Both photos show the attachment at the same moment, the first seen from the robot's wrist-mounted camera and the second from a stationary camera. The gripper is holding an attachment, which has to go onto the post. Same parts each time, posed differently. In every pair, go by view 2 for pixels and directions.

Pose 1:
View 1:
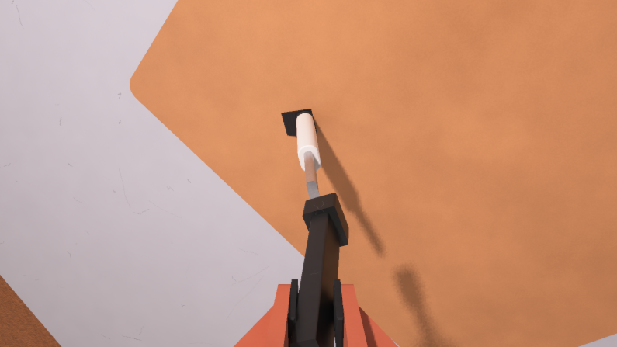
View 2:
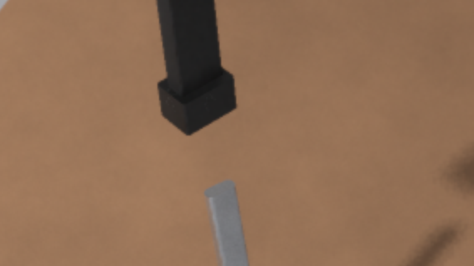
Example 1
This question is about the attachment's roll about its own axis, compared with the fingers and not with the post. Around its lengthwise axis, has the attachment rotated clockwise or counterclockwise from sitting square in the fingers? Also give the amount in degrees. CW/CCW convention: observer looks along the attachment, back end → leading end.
Counterclockwise, 19 degrees
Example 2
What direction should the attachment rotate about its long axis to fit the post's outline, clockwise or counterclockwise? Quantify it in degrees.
Clockwise, 6 degrees
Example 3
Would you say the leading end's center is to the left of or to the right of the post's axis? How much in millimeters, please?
Left, 1.7 mm
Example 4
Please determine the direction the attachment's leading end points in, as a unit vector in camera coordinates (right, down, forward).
[0.10, 0.82, 0.56]
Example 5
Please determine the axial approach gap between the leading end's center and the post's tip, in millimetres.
24.2 mm

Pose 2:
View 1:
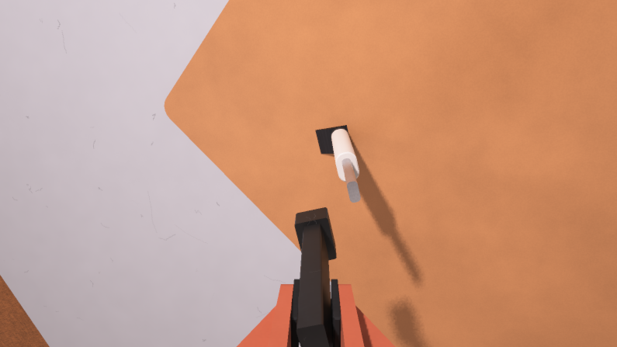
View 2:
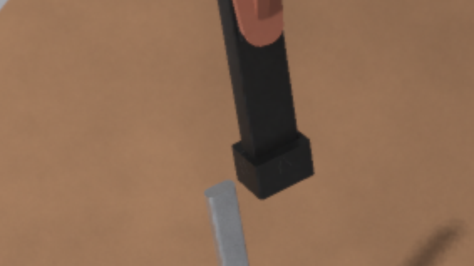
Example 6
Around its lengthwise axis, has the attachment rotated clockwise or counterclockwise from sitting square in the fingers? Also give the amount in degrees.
Counterclockwise, 13 degrees
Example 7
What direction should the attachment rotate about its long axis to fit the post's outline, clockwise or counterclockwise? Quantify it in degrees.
Counterclockwise, 1 degree
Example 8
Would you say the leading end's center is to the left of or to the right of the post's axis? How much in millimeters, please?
Right, 16.1 mm
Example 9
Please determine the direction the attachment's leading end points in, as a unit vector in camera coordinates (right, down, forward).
[0.16, 0.87, 0.46]
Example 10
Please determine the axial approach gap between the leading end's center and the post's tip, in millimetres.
10.2 mm

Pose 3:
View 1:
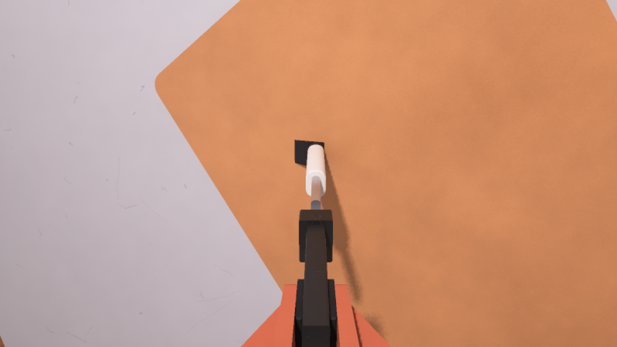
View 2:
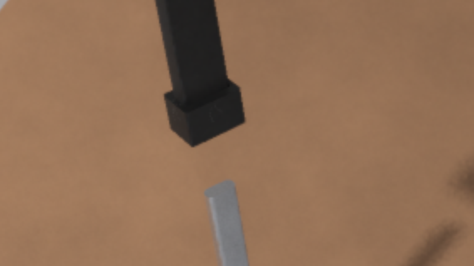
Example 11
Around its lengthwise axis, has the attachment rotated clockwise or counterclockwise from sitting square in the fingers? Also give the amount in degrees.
0 degrees
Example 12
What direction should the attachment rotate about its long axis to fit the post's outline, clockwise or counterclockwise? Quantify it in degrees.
0 degrees
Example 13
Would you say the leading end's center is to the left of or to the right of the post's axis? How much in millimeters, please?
0.0 mm
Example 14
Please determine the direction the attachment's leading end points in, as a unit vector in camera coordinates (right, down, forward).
[0.16, 0.87, 0.46]
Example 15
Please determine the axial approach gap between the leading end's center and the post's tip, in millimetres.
22.1 mm

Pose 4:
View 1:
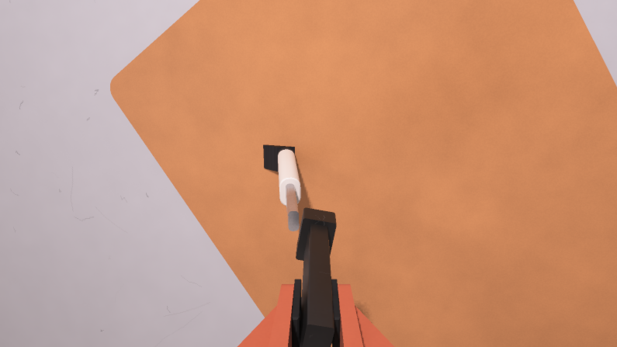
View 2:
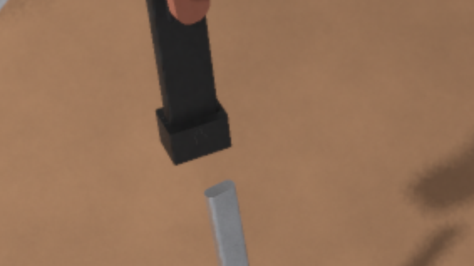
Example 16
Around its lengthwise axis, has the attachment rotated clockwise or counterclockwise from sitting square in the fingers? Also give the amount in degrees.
Clockwise, 10 degrees
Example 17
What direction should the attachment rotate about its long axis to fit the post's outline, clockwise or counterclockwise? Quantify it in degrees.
Counterclockwise, 10 degrees
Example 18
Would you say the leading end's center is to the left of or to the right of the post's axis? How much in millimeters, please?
Left, 4.3 mm
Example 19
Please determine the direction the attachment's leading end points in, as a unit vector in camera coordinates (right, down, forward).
[0.12, 0.84, 0.53]
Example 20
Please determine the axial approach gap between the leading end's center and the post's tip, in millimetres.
11.6 mm

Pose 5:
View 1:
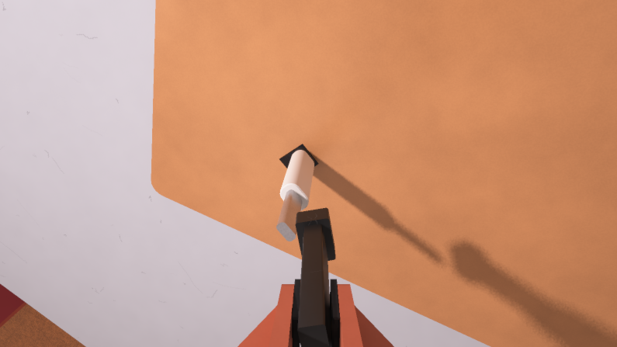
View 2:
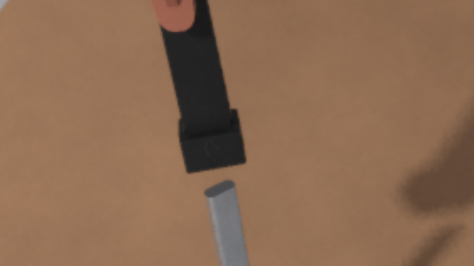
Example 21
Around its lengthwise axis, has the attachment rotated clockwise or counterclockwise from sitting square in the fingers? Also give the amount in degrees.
Counterclockwise, 10 degrees
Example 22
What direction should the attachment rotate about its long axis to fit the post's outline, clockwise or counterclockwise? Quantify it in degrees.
Counterclockwise, 28 degrees
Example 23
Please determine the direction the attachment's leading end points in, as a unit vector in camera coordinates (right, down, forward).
[0.20, 0.89, 0.41]
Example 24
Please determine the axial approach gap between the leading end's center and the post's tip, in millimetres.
2.0 mm

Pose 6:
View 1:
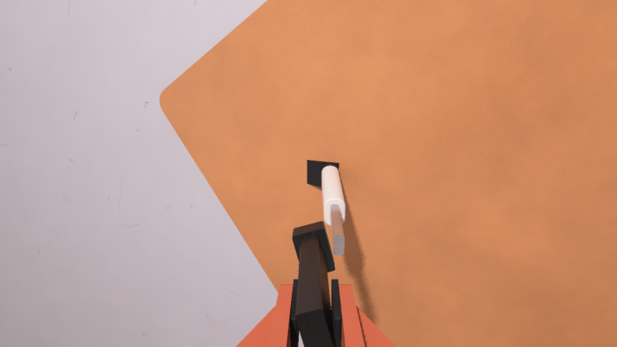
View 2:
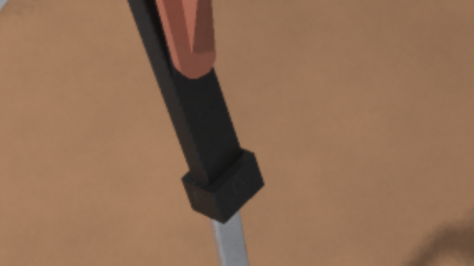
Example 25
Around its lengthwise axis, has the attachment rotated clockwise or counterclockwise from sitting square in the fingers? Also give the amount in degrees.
Counterclockwise, 15 degrees
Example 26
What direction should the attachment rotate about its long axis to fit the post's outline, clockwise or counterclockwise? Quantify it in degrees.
Clockwise, 15 degrees
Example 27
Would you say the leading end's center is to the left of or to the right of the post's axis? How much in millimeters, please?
Right, 2.1 mm
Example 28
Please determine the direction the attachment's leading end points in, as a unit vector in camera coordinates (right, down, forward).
[0.28, 0.82, 0.50]
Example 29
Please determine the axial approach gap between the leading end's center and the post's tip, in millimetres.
4.8 mm
